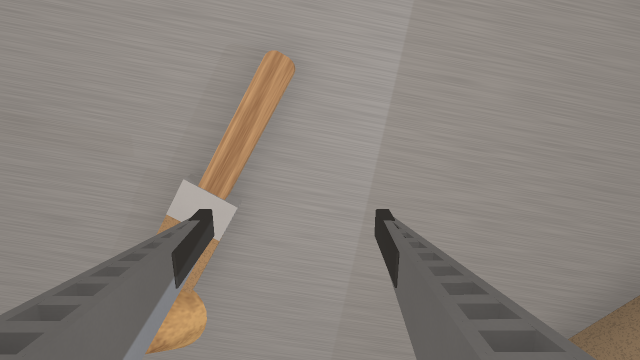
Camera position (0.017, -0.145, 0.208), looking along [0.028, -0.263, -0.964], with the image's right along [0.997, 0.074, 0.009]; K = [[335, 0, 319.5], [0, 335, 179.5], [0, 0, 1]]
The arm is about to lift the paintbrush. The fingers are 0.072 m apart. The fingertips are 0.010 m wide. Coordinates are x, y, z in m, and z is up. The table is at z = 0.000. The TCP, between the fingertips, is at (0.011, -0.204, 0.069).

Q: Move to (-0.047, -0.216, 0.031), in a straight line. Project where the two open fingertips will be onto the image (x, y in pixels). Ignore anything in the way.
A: (129, 210) and (258, 210)

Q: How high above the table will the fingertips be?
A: 0.031 m

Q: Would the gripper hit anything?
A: No.
